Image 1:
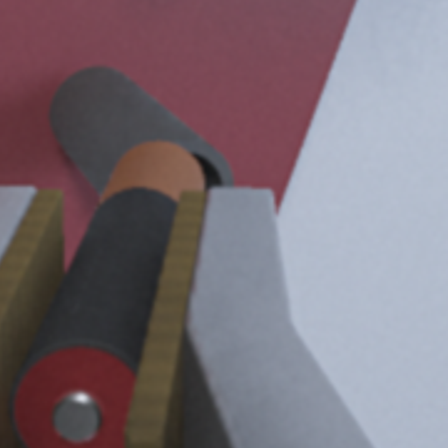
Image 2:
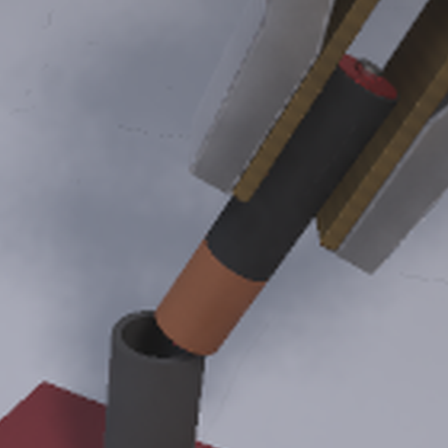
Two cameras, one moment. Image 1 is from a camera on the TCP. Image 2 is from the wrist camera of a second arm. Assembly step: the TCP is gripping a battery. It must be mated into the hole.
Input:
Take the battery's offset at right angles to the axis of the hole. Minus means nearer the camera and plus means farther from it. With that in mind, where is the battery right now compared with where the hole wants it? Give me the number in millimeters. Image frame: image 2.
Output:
-3.6 mm
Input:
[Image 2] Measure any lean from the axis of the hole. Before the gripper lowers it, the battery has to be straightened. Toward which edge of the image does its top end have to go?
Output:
Left
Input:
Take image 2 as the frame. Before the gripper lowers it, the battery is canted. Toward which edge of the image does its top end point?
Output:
Right
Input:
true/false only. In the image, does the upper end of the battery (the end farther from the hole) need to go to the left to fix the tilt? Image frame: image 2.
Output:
true
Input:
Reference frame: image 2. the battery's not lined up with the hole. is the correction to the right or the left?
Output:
to the left
